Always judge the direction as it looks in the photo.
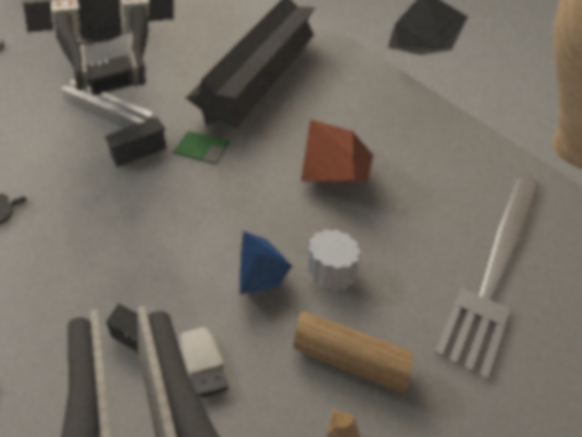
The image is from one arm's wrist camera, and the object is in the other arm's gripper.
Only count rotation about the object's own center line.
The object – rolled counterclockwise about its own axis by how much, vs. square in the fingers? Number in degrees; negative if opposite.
12

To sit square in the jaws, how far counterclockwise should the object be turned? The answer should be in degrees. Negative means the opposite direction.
-12
